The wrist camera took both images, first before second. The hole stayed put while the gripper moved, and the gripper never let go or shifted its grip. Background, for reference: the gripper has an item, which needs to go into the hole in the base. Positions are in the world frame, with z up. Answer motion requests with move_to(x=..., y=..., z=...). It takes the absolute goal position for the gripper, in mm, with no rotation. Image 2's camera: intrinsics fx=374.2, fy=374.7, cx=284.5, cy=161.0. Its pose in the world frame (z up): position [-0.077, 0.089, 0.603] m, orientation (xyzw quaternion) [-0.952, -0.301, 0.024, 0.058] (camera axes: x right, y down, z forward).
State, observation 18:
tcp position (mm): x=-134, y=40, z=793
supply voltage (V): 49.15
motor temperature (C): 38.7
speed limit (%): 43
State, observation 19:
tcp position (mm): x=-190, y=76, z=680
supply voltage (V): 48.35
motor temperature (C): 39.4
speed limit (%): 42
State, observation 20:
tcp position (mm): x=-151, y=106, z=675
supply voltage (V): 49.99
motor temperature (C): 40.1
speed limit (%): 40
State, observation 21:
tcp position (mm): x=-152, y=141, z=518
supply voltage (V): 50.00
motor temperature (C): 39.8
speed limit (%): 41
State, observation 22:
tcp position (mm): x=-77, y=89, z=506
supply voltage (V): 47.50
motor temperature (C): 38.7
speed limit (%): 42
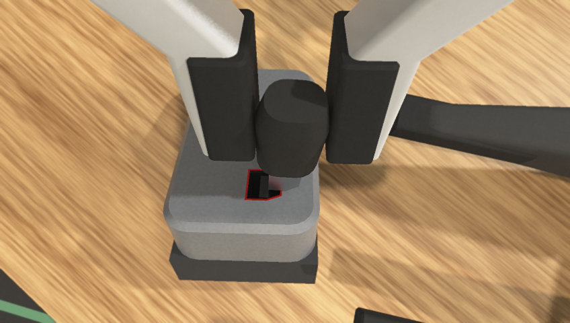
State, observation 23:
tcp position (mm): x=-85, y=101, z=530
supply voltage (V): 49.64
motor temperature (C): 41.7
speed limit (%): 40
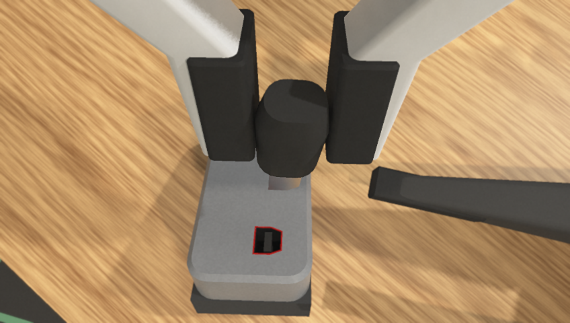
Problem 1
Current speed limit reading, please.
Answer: 40%

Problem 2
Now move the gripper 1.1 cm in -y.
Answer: move_to(x=-85, y=90, z=530)
